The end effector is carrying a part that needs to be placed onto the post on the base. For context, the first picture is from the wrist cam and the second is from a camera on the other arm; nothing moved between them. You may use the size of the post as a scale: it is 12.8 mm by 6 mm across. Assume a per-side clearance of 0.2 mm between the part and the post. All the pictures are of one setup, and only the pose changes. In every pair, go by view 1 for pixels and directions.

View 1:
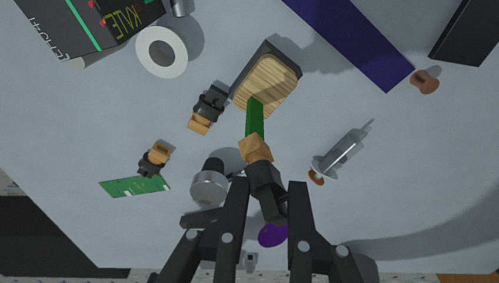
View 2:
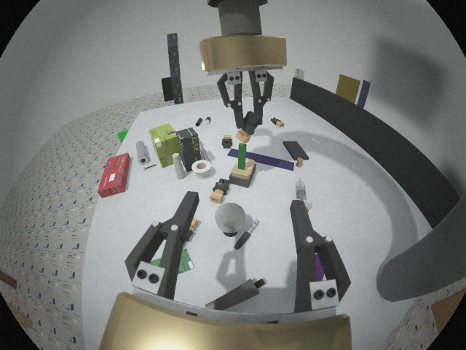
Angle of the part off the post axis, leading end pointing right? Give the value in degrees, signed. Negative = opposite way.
-15

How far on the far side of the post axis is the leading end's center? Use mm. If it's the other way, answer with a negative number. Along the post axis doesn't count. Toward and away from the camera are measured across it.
-4

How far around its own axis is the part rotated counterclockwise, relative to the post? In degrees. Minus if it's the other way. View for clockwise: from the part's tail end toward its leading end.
-24
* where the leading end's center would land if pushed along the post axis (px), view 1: [253, 137]

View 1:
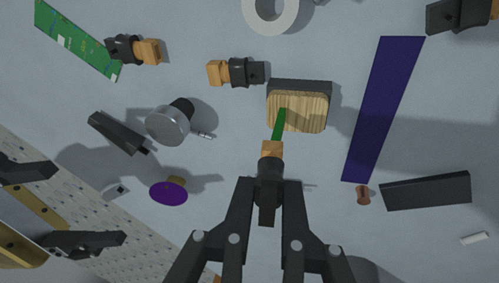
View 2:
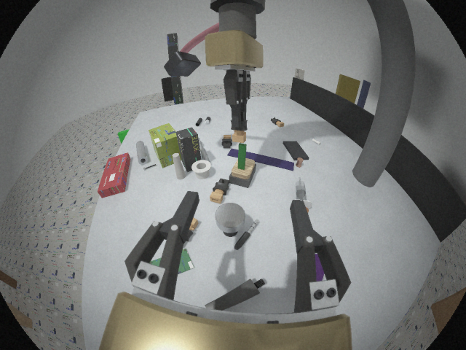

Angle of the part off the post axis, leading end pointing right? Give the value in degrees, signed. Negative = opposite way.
-6

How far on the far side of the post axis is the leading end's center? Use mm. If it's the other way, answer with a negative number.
-6

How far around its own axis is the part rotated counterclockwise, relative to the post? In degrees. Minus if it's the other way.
-2
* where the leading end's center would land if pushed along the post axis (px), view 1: [272, 148]

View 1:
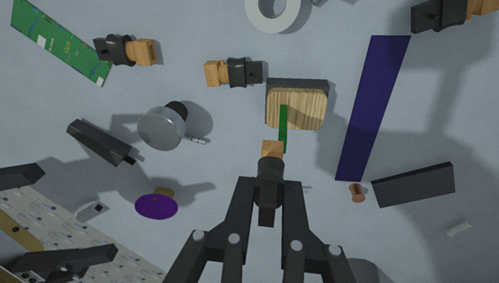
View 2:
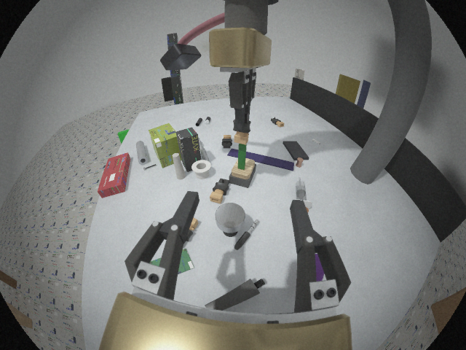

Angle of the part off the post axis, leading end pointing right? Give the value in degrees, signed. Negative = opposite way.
0

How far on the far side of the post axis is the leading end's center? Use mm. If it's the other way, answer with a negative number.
-1

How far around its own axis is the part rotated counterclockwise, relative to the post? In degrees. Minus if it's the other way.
-1
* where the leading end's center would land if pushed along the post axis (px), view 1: [272, 145]

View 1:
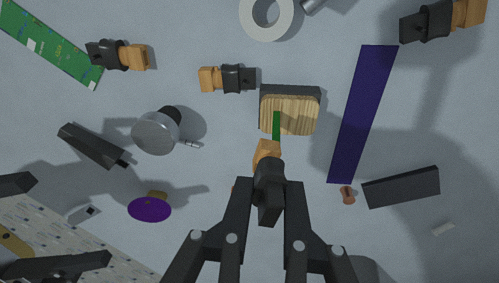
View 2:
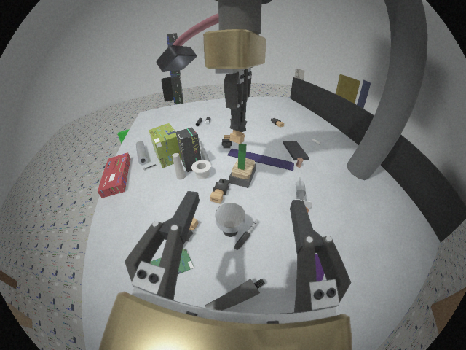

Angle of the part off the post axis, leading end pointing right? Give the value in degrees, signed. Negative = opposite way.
-6

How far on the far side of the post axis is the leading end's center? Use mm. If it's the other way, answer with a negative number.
-8

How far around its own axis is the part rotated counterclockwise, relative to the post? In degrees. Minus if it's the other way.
-14
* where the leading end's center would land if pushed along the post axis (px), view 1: [266, 144]

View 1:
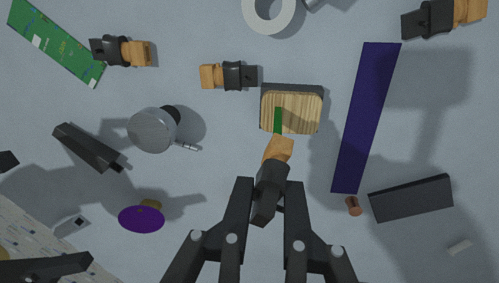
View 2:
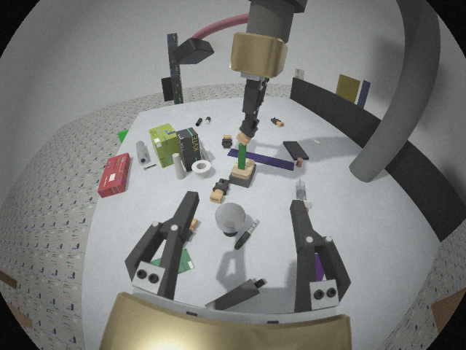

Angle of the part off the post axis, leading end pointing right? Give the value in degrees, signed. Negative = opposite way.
9

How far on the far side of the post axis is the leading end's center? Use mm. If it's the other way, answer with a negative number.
-1

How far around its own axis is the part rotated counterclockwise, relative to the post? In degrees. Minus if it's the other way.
-18
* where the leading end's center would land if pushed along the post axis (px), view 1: [278, 141]
